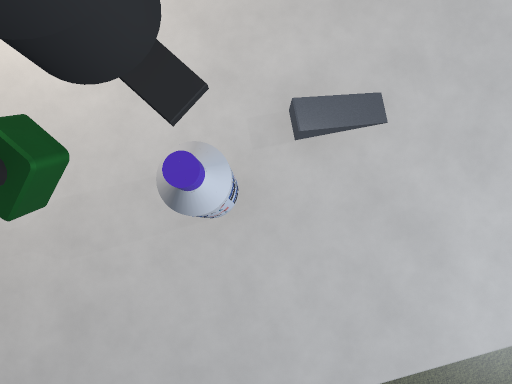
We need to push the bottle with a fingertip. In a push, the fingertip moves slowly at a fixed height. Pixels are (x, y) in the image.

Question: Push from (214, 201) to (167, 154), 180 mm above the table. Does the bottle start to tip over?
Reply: Yes
